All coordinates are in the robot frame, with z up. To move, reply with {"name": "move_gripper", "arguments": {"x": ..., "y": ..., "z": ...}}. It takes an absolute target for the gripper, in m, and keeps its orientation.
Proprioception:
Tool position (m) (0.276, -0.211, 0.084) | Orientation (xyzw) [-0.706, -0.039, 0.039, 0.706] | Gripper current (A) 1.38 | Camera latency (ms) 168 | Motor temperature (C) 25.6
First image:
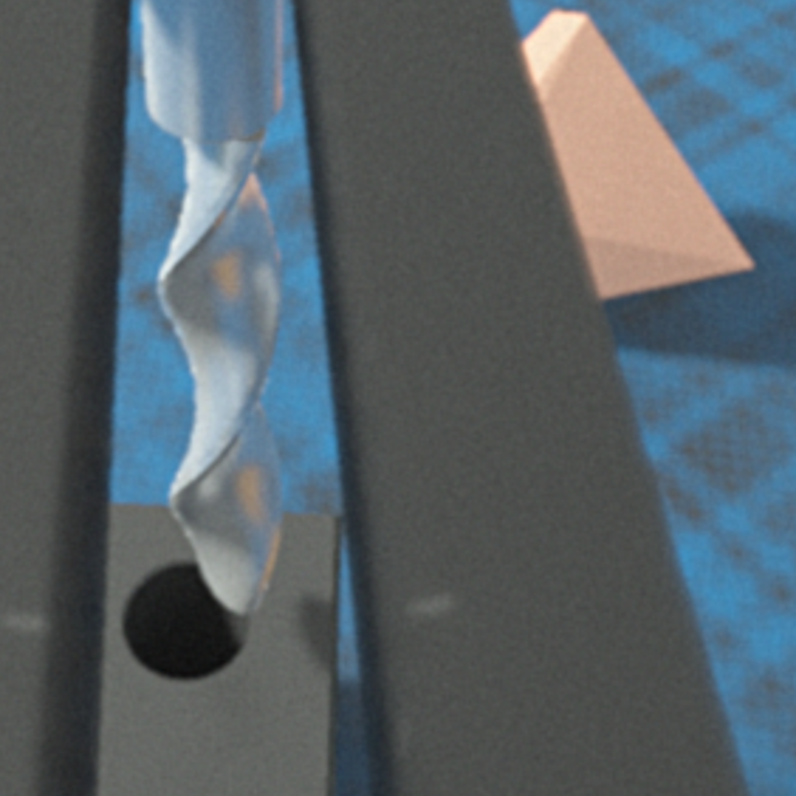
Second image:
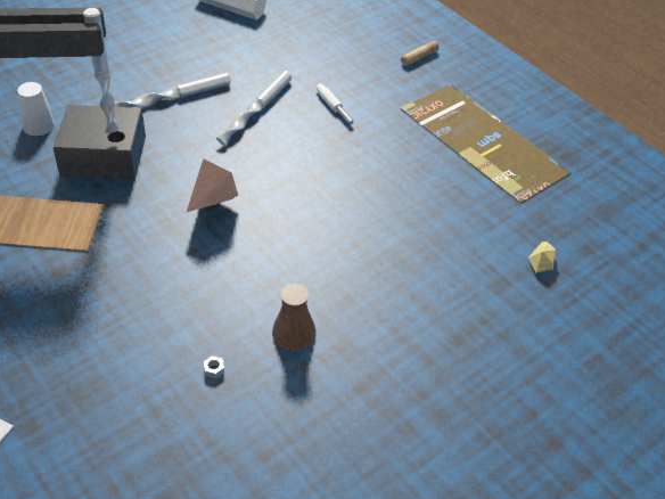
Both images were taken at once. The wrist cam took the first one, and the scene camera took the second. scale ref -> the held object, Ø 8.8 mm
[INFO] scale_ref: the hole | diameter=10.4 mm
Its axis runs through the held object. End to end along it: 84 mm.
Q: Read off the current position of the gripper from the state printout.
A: (0.276, -0.211, 0.084)
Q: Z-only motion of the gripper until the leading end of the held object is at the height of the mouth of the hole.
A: {"name": "move_gripper", "arguments": {"x": 0.276, "y": -0.211, "z": 0.076}}
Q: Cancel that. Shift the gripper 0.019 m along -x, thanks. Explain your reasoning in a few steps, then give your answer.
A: Now at (0.276, -0.211, 0.084)
Move by (-0.019, 0.000, 0.000)
x: 0.276 - 0.019 = 0.257
y: -0.211 + 0.000 = -0.211
z: 0.084 + 0.000 = 0.084
Final answer: {"name": "move_gripper", "arguments": {"x": 0.257, "y": -0.211, "z": 0.084}}
